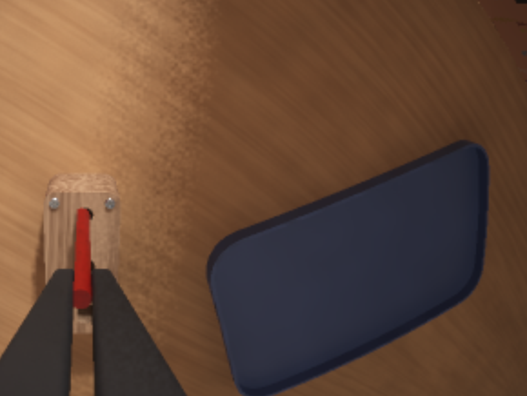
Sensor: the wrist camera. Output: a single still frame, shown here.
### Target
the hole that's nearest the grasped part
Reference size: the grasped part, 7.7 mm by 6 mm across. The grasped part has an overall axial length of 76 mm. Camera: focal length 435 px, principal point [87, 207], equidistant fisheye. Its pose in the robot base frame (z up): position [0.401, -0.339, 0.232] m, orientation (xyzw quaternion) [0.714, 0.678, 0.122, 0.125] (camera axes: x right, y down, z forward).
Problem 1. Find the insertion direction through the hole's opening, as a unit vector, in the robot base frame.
[0.00, 0.00, -1.00]

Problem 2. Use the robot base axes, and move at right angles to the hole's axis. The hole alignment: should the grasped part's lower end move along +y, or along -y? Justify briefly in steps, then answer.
Move right ≈ 1.6 mm, along [0.06, 1.00, 0.00]
Move to the far side ≈ 0.7 mm, along [1.00, -0.06, 0.00]
y: 1.6 × 1.0 + 0.7 × -0.06 = 1.6 mm
=> +y

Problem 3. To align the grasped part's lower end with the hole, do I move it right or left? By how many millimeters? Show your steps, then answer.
Leading end at [81, 215], hole at [85, 215]
Gap along the axis ≈ 1.7 mm
Pushed straight in, it lands at [81, 214]
Its miss has a component of 3.4 px left
Scale that way ≈ 2.04 px/mm
Offset = 3.4 / 2.04 = 1.7 mm
=> Right, 1.7 mm

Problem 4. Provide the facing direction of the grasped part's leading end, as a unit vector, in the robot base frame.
[0.00, 0.00, -1.00]
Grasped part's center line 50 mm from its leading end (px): [80, 263]
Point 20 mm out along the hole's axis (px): [85, 231]
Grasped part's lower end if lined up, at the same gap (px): [85, 216]
